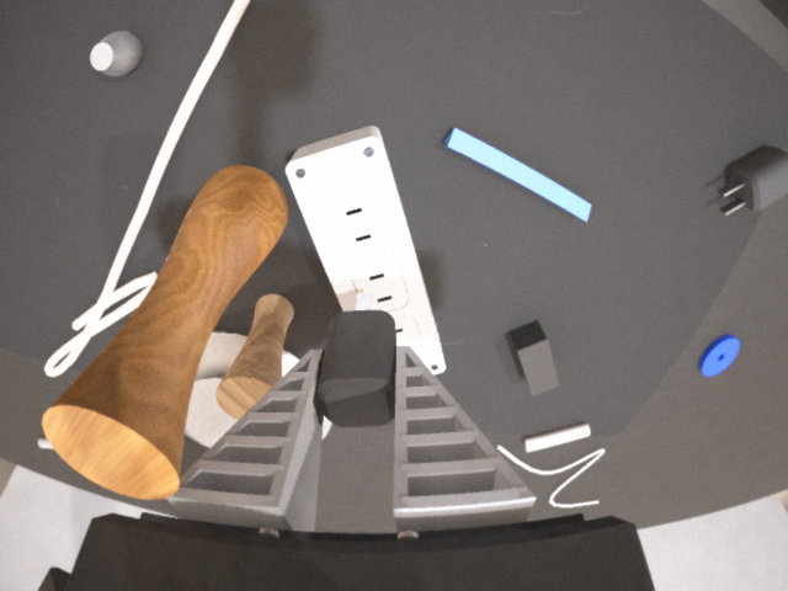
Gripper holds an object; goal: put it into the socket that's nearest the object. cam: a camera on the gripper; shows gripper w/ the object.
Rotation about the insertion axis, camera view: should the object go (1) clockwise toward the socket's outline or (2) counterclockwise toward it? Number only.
2
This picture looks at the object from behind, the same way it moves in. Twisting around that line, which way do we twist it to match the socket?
Counterclockwise.
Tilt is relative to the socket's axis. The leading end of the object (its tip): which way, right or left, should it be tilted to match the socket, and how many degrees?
Left, 3°
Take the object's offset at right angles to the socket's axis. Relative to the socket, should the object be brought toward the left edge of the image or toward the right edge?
It should be brought toward the right edge.
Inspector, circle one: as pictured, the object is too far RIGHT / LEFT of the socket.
Left
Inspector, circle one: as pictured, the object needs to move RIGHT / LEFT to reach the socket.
Right
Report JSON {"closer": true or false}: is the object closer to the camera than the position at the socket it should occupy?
{"closer": false}
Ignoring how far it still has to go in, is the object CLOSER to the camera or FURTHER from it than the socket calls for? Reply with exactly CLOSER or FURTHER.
FURTHER
